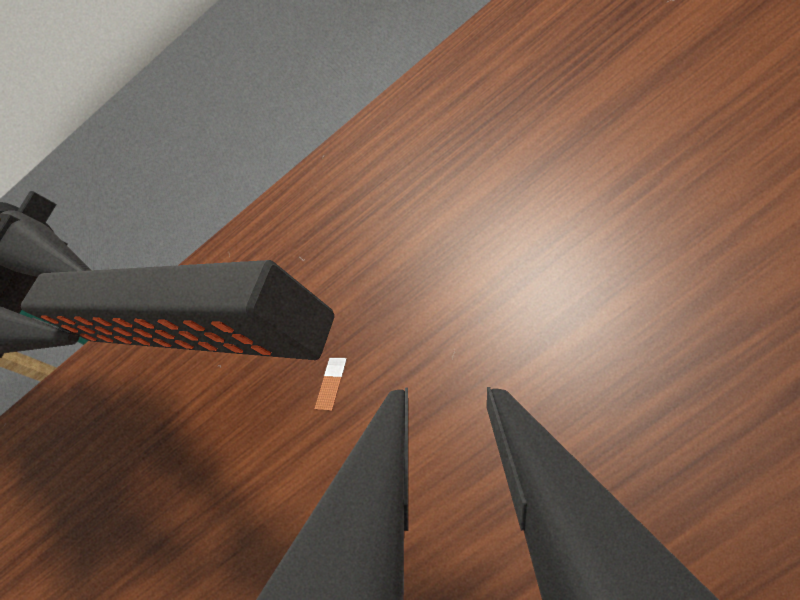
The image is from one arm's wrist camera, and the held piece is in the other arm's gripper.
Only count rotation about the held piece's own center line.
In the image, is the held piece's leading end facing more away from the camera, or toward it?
Toward
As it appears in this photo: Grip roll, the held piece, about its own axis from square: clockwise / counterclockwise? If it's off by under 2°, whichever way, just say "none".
Clockwise
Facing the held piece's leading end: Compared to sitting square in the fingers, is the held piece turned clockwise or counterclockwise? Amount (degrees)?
4° clockwise
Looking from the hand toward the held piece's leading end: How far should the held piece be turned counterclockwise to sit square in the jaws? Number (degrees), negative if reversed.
-4
